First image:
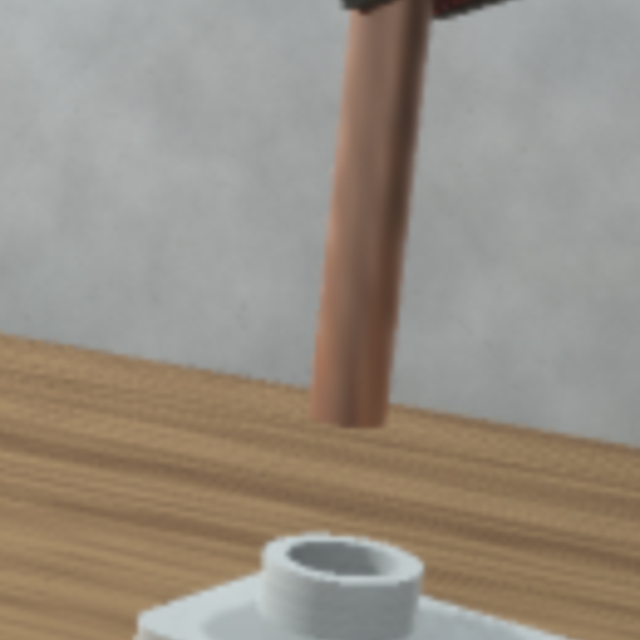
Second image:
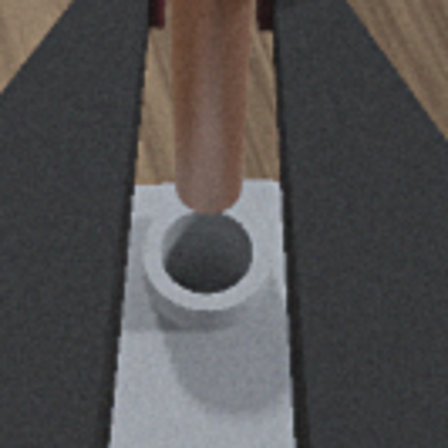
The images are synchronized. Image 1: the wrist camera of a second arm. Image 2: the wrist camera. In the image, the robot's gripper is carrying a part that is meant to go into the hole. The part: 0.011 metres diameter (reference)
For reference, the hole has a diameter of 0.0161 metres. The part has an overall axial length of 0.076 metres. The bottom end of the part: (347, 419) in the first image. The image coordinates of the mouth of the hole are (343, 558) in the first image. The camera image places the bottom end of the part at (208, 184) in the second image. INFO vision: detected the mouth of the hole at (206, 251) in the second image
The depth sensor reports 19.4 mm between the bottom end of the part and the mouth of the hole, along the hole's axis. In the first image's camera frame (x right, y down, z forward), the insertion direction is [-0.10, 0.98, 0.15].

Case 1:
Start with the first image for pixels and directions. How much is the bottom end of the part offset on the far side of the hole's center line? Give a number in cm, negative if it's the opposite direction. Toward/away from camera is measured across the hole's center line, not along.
0.13
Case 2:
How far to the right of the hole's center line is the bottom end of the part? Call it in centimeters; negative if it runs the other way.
-0.16
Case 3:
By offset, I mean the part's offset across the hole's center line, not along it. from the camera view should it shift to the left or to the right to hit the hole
to the right
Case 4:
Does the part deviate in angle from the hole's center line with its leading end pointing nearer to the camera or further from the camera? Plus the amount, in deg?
0 deg
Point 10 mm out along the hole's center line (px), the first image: (351, 488)
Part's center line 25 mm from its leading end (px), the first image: (366, 239)
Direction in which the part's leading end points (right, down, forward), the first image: [-0.10, 0.98, 0.16]
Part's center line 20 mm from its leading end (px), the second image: (209, 117)
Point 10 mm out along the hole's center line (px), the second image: (207, 223)
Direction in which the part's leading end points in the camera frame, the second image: [0.01, 0.59, 0.81]
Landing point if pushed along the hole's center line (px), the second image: (207, 240)
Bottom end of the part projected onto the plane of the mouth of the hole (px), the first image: (332, 554)
